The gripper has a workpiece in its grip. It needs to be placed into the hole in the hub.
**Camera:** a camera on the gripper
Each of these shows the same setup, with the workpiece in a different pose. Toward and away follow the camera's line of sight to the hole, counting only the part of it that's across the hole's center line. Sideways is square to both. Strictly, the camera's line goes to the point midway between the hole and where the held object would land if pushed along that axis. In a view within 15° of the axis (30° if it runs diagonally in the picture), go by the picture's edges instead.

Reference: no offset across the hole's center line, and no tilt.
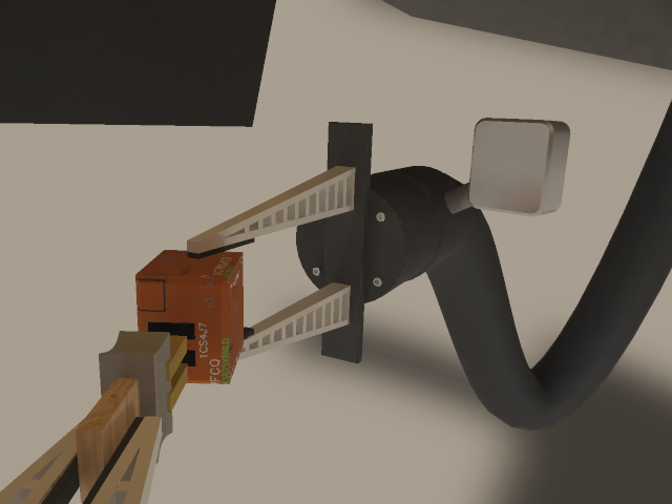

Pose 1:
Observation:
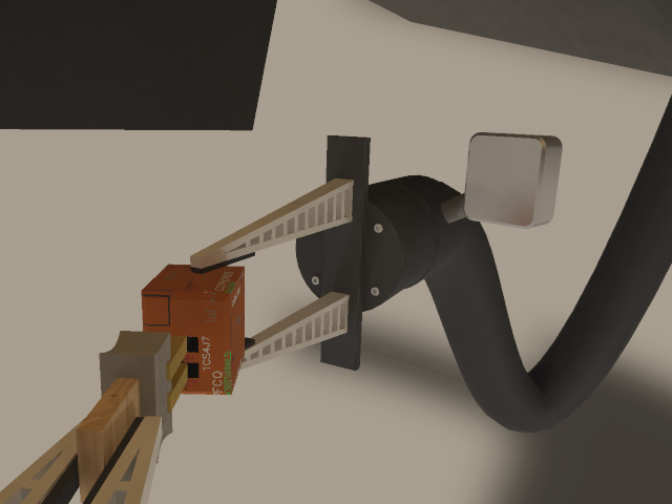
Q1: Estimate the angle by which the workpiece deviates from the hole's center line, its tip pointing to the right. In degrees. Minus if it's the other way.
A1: 0
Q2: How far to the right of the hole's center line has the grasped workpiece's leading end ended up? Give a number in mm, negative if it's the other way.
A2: 1
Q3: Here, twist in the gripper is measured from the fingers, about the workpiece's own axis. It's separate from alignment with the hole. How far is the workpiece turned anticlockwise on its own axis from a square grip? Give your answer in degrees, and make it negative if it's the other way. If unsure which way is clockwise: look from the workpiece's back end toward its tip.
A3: -1
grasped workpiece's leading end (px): (164, 356)
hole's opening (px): (176, 357)
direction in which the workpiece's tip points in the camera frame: [-0.02, -0.23, 0.97]

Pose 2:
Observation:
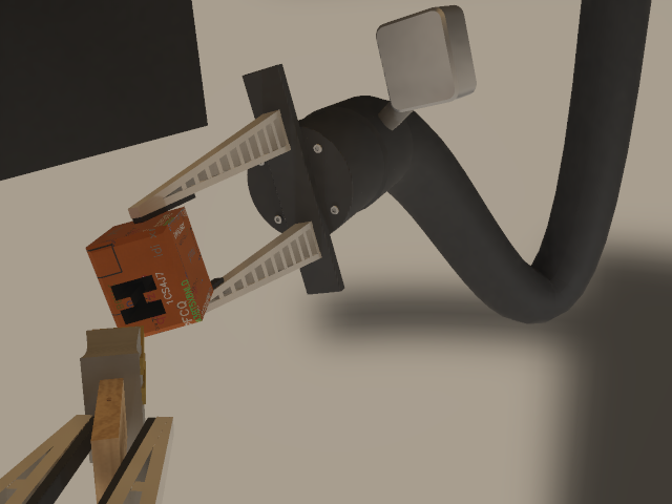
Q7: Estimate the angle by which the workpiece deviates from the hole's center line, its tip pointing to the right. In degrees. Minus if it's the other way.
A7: -12
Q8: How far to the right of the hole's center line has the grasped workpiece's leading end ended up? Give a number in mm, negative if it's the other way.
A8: 1
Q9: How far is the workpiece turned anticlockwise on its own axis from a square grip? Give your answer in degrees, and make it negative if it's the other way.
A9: -1
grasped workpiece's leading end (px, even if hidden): (119, 348)
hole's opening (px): (138, 300)
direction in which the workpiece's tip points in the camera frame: [-0.29, -0.32, 0.90]

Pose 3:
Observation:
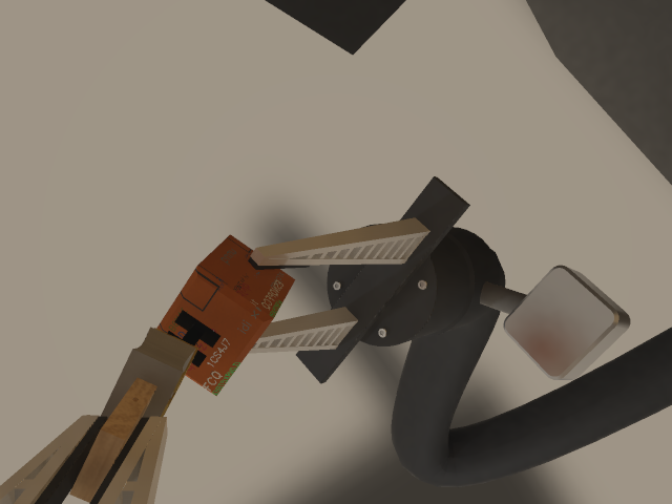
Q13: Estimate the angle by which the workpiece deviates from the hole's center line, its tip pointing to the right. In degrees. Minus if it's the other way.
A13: -4
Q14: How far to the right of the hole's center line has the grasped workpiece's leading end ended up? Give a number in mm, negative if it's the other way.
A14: -2
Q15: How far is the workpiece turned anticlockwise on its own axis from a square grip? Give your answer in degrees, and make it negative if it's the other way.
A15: -26
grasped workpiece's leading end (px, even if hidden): (167, 356)
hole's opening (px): (190, 339)
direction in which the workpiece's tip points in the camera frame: [-0.02, -0.23, 0.97]

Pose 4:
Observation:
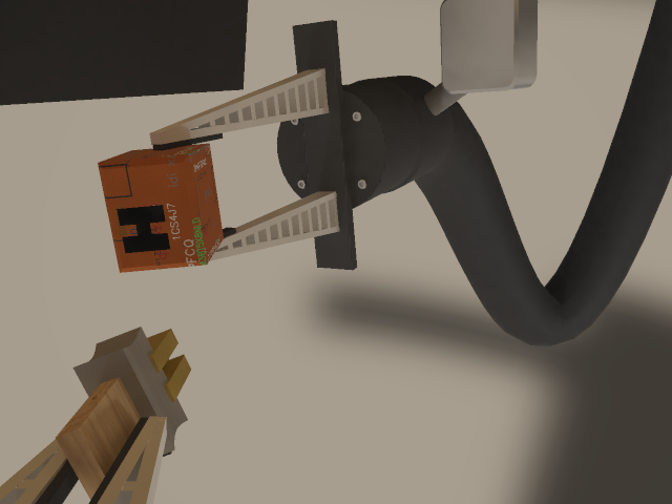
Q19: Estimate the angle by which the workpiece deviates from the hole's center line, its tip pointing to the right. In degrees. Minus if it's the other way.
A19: 0
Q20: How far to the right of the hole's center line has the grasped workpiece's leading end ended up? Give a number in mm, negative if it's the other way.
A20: 8
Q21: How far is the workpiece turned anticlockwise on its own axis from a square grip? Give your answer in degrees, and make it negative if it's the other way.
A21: 23
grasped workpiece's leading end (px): (160, 356)
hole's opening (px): (143, 229)
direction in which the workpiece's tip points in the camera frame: [-0.02, -0.23, 0.97]

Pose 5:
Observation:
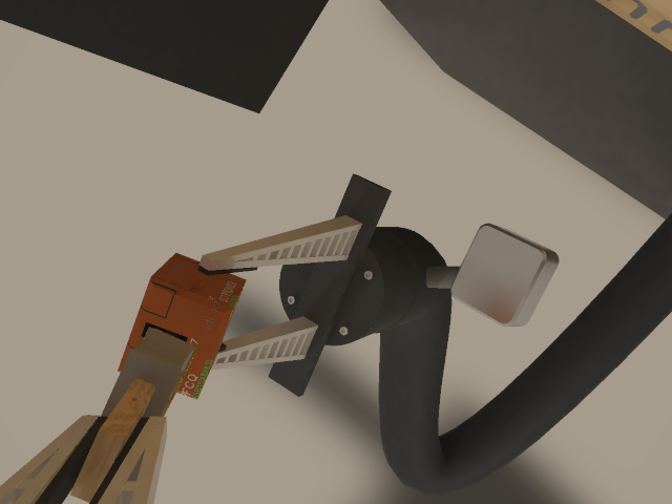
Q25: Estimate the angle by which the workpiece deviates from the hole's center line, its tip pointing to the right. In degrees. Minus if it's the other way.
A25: 0
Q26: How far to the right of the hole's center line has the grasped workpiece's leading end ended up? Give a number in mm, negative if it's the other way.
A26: 8
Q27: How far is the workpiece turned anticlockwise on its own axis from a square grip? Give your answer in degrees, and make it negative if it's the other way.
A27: -25
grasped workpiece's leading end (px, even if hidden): (167, 356)
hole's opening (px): (160, 348)
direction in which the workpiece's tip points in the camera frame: [-0.02, -0.23, 0.97]

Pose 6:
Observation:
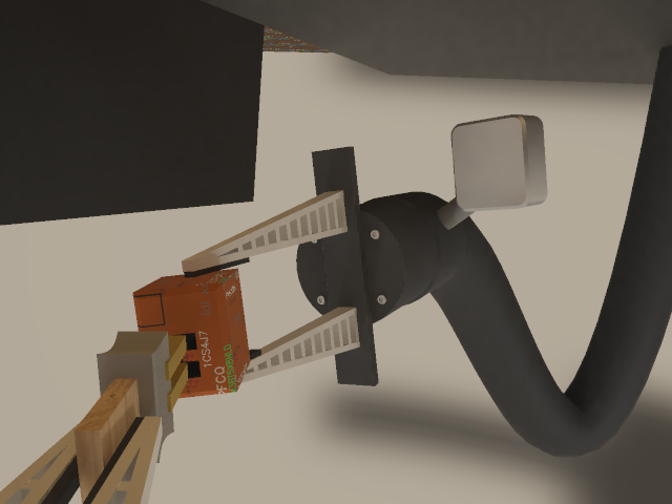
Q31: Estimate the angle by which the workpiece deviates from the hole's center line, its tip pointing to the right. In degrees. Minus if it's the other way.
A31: 0
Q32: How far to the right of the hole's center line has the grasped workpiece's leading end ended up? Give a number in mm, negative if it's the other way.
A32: -1
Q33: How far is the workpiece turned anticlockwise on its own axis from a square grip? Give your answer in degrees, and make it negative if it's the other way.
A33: 2
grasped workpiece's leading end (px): (163, 356)
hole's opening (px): (175, 357)
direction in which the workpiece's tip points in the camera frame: [-0.02, -0.23, 0.97]

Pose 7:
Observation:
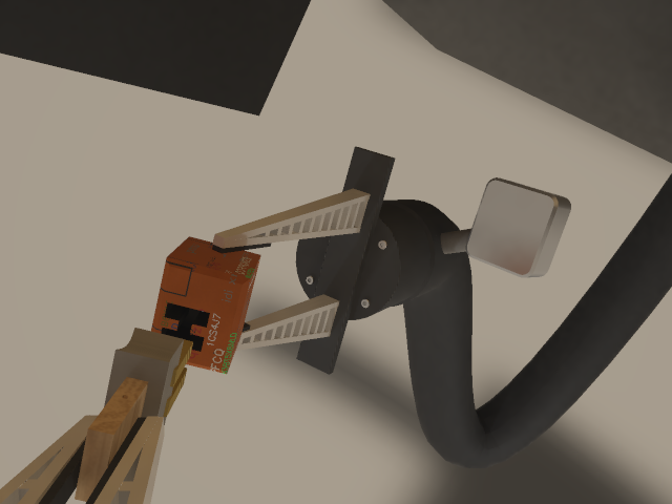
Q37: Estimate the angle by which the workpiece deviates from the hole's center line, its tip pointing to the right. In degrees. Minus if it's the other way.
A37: 0
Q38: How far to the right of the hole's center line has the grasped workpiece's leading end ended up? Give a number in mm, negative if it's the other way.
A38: 0
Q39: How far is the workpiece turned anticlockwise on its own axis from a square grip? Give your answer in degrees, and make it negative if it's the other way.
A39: -13
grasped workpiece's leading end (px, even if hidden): (165, 356)
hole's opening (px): (184, 327)
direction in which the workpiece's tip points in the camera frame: [-0.02, -0.23, 0.97]
